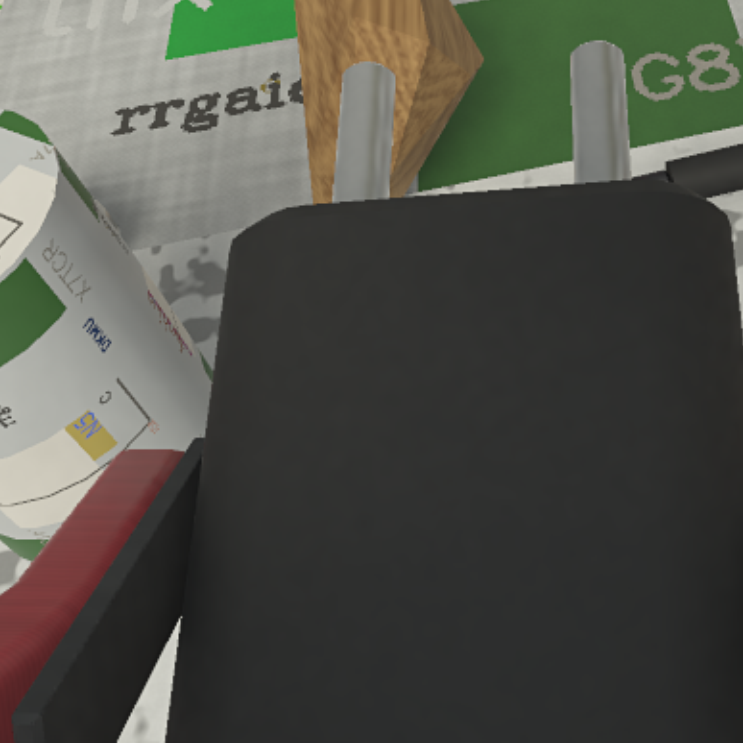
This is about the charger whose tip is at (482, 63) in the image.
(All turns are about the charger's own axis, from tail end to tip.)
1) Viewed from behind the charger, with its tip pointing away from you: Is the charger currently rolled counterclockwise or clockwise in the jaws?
Counterclockwise

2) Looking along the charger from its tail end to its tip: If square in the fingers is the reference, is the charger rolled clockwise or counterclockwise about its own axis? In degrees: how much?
8 degrees counterclockwise
